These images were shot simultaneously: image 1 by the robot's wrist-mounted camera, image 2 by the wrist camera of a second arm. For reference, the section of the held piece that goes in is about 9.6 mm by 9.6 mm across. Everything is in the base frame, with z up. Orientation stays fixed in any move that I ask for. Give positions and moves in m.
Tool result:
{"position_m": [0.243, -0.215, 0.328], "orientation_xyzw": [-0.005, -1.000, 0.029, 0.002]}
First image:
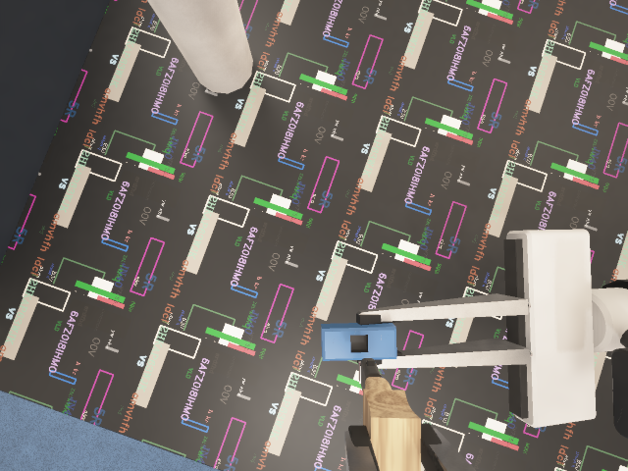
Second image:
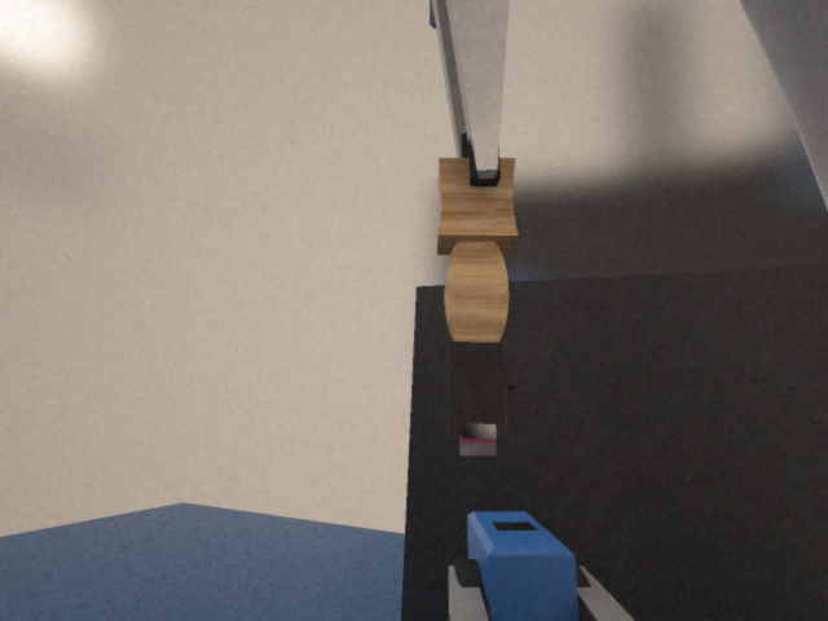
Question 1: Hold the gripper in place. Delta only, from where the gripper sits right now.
[0.000, 0.000, 0.000]
